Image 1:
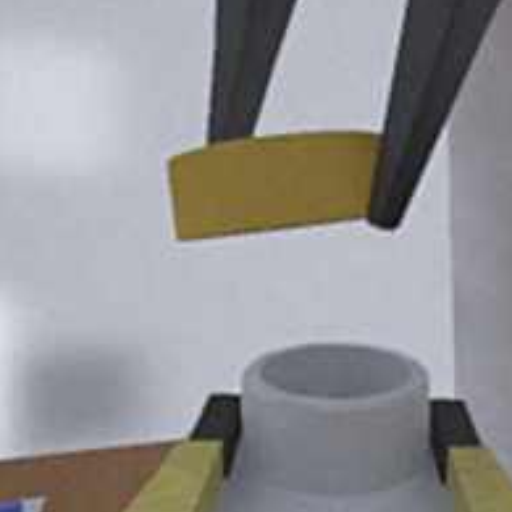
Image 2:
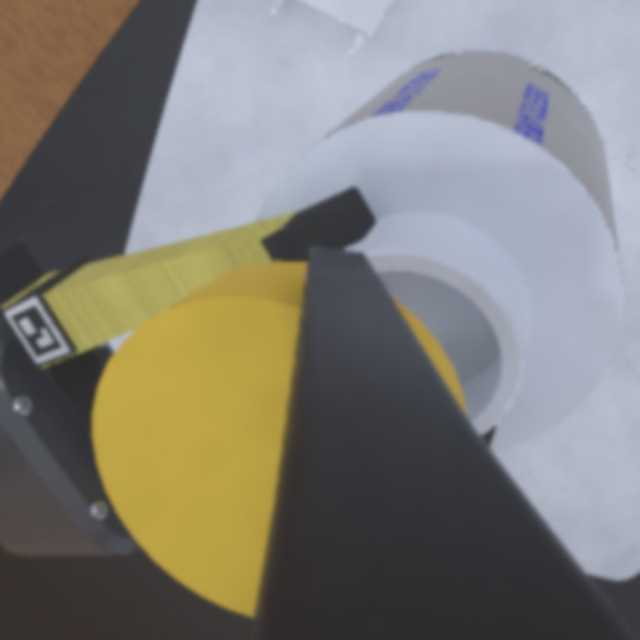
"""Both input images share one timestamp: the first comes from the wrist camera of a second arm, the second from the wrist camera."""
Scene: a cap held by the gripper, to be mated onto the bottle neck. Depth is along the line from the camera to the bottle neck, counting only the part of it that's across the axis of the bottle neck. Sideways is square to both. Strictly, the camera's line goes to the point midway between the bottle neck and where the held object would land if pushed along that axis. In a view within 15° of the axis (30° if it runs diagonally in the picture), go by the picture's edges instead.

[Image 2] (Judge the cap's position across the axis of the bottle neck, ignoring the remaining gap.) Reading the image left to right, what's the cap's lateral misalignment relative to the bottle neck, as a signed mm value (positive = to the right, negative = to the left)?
-10 mm

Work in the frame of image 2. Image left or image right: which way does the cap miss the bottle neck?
Image left

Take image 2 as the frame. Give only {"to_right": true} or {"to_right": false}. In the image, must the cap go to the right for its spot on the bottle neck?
{"to_right": true}

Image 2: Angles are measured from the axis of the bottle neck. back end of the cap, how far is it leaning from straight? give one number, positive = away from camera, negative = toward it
-9°

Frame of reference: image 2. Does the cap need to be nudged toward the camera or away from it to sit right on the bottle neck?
Away from it

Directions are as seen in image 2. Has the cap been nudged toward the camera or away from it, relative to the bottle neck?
Toward it
